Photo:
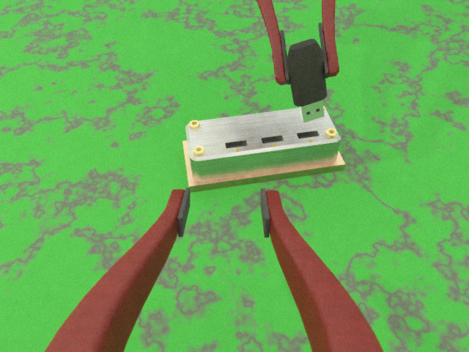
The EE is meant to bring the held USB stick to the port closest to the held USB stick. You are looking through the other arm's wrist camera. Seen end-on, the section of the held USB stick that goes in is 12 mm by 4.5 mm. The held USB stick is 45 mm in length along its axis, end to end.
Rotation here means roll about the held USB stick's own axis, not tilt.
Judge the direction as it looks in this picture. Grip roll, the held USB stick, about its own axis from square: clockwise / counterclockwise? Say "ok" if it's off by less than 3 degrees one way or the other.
counterclockwise
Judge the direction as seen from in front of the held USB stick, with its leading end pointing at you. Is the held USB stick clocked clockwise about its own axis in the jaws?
yes
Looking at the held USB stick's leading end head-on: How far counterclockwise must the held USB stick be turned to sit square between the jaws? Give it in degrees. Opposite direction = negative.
15
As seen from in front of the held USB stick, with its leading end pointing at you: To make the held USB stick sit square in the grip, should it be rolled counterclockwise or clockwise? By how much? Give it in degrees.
15 degrees counterclockwise
